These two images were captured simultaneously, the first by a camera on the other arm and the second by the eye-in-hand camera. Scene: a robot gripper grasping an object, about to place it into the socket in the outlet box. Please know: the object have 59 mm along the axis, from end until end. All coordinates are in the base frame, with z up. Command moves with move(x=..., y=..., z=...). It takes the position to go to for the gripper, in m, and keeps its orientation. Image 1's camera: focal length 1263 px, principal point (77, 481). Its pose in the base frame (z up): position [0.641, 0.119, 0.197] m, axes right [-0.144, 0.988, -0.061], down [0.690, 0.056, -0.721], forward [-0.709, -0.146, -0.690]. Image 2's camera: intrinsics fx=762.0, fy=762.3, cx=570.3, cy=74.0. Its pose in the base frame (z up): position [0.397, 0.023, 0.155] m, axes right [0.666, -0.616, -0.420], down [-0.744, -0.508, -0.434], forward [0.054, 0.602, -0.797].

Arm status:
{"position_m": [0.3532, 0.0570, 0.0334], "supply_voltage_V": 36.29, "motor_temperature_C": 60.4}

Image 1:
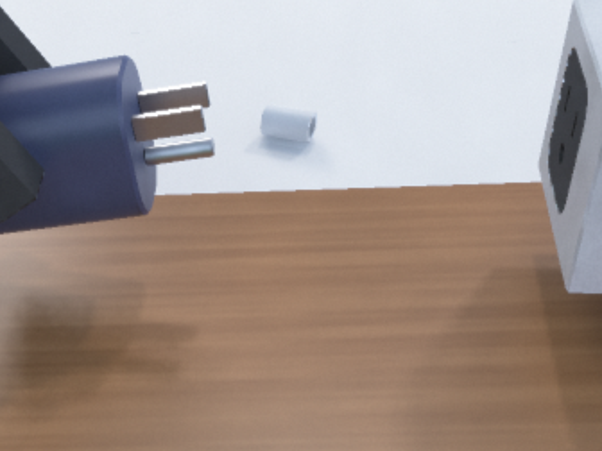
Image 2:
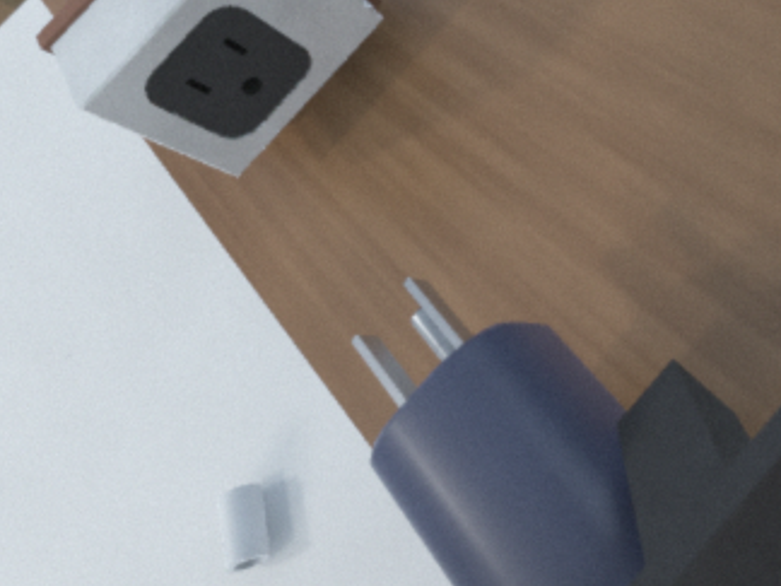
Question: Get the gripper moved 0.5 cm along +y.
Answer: move(x=0.3532, y=0.0620, z=0.0334)
